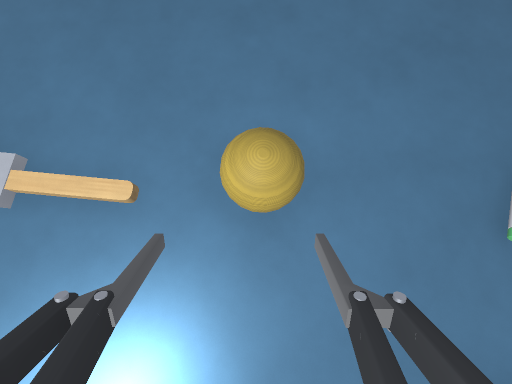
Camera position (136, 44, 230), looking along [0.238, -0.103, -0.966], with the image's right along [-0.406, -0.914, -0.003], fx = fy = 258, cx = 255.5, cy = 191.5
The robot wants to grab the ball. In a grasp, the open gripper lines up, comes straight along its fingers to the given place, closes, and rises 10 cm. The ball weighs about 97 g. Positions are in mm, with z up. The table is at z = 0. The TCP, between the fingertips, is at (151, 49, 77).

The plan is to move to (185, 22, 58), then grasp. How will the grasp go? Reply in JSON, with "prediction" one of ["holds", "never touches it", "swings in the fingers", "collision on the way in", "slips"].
{"prediction": "slips"}
